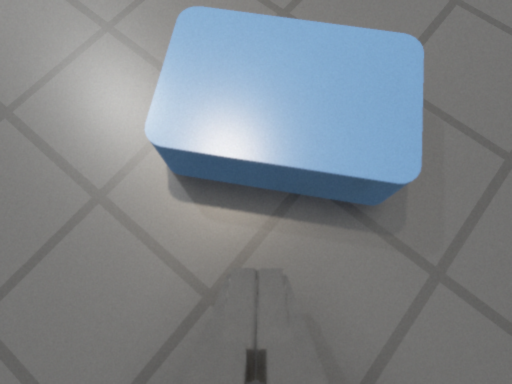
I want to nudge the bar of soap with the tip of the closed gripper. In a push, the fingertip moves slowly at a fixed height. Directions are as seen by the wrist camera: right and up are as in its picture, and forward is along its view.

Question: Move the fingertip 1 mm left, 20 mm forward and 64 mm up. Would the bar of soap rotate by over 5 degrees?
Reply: Yes.
